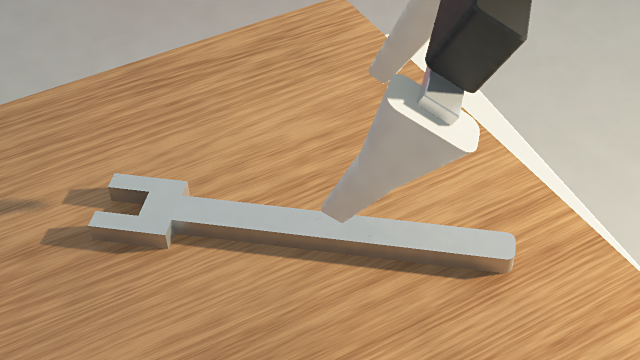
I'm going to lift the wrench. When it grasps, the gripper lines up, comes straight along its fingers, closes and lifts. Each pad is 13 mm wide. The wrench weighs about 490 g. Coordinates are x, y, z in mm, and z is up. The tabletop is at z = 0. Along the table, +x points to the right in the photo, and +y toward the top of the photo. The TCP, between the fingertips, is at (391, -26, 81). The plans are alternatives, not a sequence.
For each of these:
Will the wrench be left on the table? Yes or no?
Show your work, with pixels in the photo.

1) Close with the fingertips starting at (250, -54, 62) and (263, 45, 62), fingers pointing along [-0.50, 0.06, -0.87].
Open fingertips: (74, 210) and (131, 85)
Their height above the table: 62 mm
Way in: clear.
Between the pads: nothing. They close 95 mm to the side of it.
Answer: Yes

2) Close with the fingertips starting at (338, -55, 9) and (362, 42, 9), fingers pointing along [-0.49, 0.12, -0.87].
Open fingertips: (258, 278) and (306, 155)
Their height above the table: 9 mm
Way in: clear.
The fingers overlap it by 7 mm from their tips.
Width at the pads: 19 mm
Once gripped, the pads press on it head-on.
Weight: about 490 g
Center of mass: (282, 226)
The pads can hold that.
Answer: No

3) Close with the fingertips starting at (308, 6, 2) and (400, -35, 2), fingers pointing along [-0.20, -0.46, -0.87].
Open fingertips: (215, 206) and (372, 256)
Their height above the table: 2 mm
Way in: a finger hits the wrench at (382, 231).
Answer: Yes

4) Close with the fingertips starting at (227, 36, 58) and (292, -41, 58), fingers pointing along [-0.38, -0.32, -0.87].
Open fingertips: (68, 102) and (163, 195)
Their height above the table: 58 mm
Way in: clear.
Between the pads: nothing. They close 50 mm short of it.
Answer: Yes
